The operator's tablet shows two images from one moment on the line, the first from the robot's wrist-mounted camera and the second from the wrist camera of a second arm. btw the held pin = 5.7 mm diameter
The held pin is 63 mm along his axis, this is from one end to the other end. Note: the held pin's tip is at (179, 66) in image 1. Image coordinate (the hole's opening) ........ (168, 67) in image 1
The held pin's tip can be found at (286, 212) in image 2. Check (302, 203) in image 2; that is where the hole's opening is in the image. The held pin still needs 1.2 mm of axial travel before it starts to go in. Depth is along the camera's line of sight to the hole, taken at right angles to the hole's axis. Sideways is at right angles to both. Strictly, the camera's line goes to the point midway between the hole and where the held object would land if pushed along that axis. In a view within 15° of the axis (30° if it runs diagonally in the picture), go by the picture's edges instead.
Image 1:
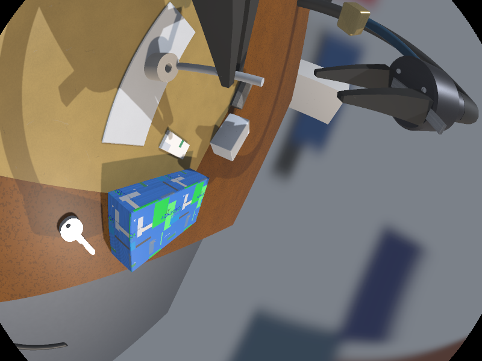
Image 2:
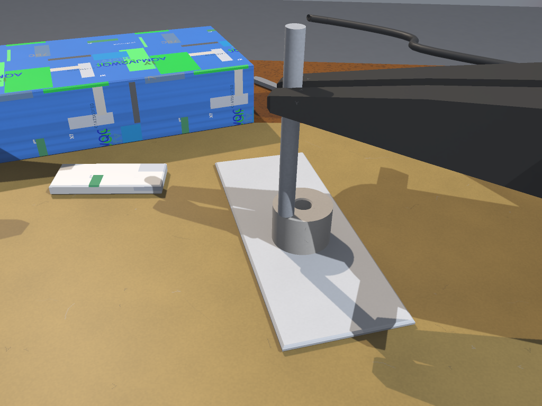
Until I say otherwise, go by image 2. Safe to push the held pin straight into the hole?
No. Shift the held pin 6 mm to the right and 8 mm further from the camera. Then guide it straight in.
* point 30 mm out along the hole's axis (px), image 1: (203, 72)
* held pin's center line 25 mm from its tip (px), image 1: (207, 69)
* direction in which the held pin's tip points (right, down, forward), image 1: [-0.89, -0.40, 0.20]
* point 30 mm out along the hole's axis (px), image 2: (307, 126)
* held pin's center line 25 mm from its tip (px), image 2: (289, 148)
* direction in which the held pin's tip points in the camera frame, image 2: [-0.02, 0.82, 0.57]
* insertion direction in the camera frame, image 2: [-0.02, 0.83, 0.56]
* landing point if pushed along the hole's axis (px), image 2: (285, 215)
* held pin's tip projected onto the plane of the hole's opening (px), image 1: (178, 65)
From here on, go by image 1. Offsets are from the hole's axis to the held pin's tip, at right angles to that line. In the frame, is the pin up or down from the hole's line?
It's up from the line in the frame.
